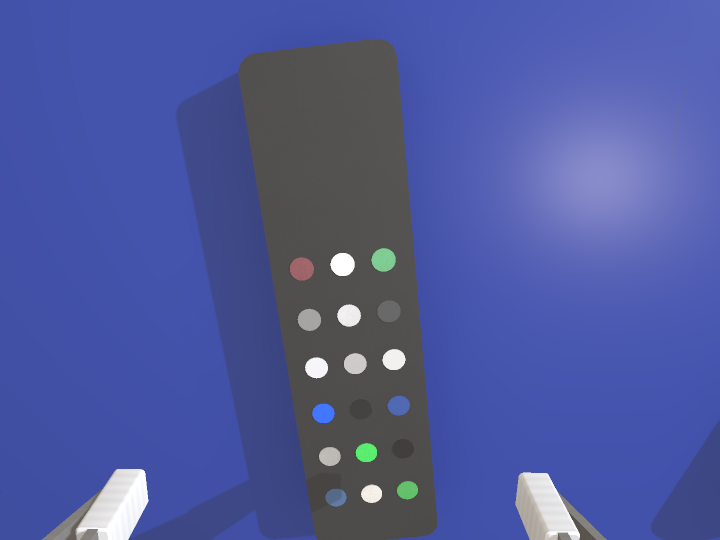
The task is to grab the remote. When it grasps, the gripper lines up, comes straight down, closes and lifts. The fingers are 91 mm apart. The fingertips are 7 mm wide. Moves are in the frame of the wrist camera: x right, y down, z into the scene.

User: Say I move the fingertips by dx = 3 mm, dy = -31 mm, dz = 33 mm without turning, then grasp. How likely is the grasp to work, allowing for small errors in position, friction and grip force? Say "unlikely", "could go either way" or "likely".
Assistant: could go either way
